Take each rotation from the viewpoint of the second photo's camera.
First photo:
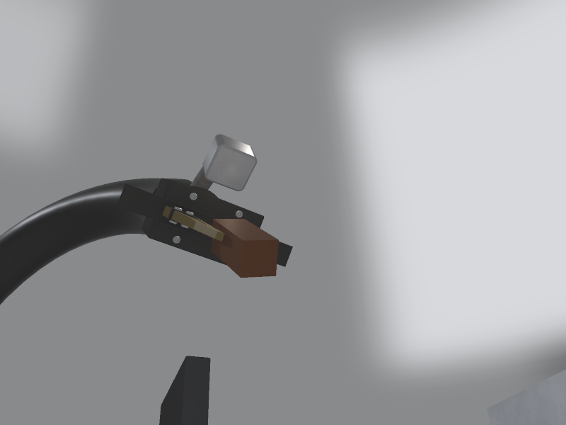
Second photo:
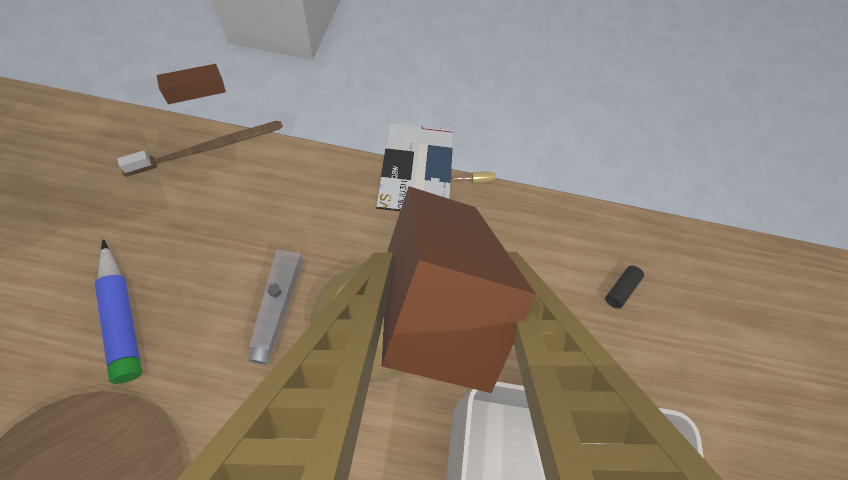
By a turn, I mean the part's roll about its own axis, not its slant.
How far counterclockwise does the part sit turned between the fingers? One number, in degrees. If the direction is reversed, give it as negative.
-20

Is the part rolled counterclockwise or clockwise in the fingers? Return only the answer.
Clockwise
